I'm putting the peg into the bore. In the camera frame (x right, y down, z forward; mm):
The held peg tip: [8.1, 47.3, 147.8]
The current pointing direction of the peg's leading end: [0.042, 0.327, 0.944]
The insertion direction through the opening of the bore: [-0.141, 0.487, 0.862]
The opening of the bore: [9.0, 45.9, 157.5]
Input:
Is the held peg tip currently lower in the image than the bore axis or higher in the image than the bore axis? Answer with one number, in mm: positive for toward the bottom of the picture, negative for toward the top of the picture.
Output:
5.9
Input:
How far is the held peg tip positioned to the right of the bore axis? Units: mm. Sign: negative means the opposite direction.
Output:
-2.0
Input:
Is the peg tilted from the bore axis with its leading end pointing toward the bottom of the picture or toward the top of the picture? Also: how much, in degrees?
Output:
up, 10°
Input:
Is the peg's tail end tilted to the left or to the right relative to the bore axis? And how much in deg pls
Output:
left, 10°
